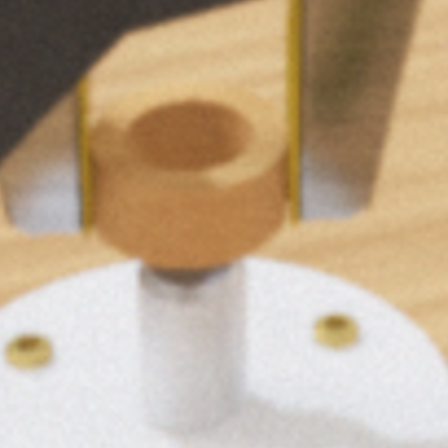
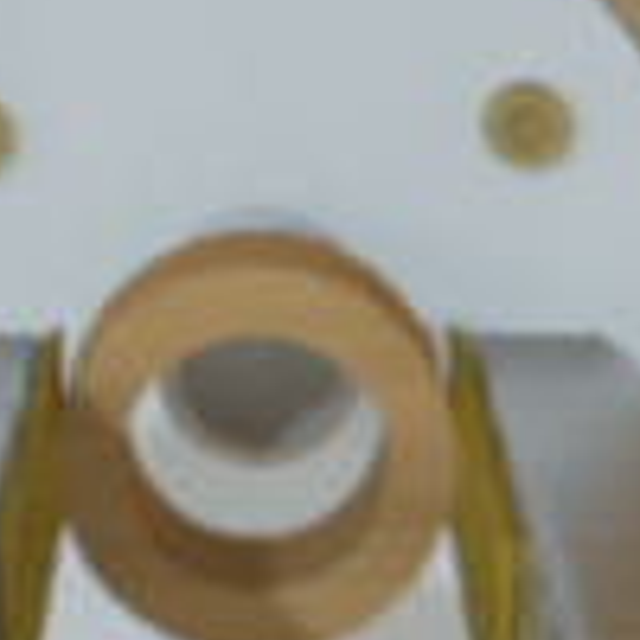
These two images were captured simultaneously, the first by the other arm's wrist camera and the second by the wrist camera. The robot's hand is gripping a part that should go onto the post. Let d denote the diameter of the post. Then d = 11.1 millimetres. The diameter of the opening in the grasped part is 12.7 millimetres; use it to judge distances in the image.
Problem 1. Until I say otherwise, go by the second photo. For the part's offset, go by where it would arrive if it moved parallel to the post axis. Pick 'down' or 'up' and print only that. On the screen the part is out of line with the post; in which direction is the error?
down
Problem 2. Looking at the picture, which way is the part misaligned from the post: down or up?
Down
